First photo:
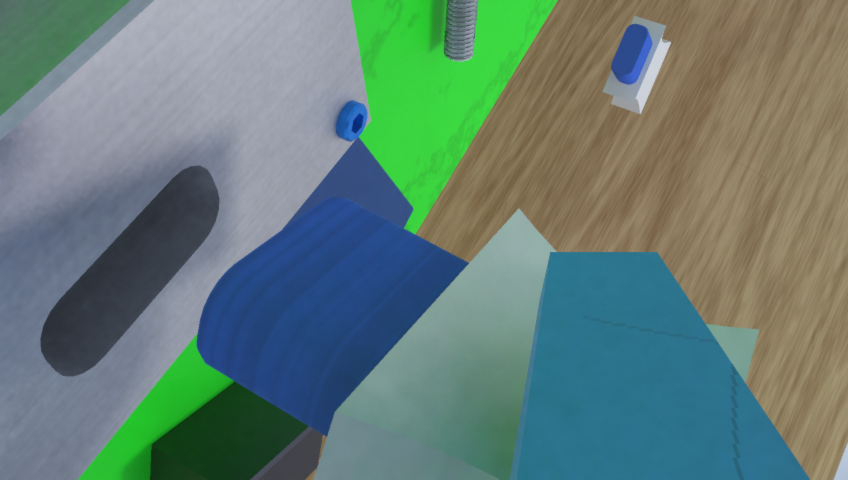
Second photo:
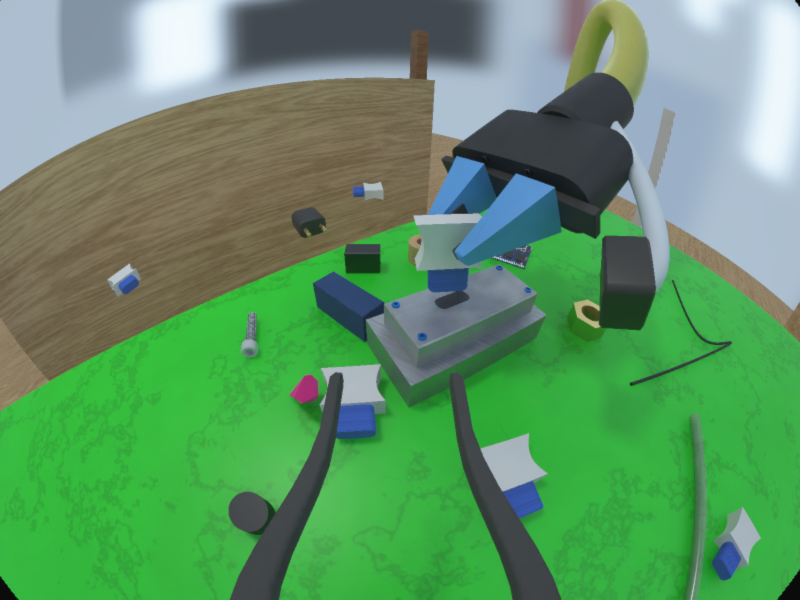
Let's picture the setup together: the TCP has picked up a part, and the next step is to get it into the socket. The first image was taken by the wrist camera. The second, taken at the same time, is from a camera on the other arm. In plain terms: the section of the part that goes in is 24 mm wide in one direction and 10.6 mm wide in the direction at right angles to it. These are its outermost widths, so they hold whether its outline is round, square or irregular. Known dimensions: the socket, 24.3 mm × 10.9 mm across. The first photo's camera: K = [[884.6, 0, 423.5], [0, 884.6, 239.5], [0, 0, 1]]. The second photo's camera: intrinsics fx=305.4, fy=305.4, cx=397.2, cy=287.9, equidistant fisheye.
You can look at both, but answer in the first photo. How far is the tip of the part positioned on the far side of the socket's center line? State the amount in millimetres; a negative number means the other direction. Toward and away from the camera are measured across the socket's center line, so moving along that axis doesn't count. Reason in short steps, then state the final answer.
The first photo: tip at [273, 270], socket at [138, 268]
The second photo: tip at [447, 287], socket at [452, 299]
Let g be the gap along the axis, d the offset away from the first photo's camera, and s the offset downward in the first photo
s ≈ -5.7 mm
In the first photo it looks 11.0 mm out along the axis: 0.82 g + 0.58 d + 0.02 s = 11.0
In the second photo it looks -4.3 mm across the axis (right is positive): -0.9 d + 0.43 s = -4.3
Solving: g = 12.1 mm, d = 2.1 mm
Answer: 2.1
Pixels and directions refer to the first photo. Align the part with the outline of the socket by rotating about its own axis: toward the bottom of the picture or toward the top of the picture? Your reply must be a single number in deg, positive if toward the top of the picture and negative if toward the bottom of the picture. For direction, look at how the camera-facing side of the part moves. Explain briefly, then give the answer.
Across its tip, its midline runs from [264, 309] to [282, 229]
Matched to the socket, that would run from [278, 294] to [268, 243]
So it's rolled about 27° toward the top of the picture
Answer: -27
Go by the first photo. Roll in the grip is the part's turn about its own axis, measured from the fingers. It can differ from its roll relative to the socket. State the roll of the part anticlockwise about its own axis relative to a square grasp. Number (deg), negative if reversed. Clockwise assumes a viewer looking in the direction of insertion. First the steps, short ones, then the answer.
Across its tip, its midline runs from [264, 309] to [282, 229]
Square in the fingers, that would run from [278, 294] to [268, 243]
So it's rolled about 27° clockwise
Answer: -27
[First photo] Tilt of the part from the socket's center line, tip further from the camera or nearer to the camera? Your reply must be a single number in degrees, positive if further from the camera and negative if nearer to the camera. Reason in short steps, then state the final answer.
If it were straight, the part would be seen about 62° from end-on
It's seen about 69° from end-on
Its rear end leans 69 - 62 = 7° further from the camera, so its tip points nearer to the camera
Answer: -7
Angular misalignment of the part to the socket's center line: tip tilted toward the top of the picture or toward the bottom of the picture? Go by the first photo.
Up
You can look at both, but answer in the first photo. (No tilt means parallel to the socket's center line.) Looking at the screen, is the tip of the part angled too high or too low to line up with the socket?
Too high
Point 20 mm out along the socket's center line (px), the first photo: [302, 354]
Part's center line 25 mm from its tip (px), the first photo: [500, 398]
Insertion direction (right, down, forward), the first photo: [-0.86, -0.38, 0.34]
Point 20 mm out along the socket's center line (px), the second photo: [456, 273]
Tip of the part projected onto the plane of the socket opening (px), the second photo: [444, 302]
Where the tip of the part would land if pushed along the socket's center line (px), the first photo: [177, 223]
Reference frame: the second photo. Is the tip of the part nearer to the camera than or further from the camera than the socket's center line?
Nearer
